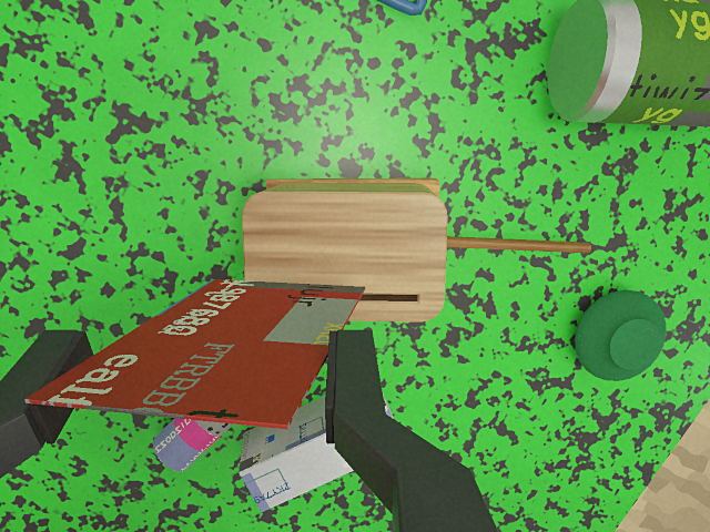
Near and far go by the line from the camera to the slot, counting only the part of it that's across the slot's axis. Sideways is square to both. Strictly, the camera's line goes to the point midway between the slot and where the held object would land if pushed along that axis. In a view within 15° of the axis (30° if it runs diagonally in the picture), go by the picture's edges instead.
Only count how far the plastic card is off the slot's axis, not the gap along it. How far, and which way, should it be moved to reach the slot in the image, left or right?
19.2 mm right
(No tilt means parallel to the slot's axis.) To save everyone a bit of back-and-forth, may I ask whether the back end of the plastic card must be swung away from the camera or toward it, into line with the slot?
Toward
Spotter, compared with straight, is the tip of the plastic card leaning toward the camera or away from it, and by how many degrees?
Toward the camera, 5°
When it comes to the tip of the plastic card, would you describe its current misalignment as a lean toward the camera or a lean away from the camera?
Toward
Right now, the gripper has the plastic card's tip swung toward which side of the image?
Right
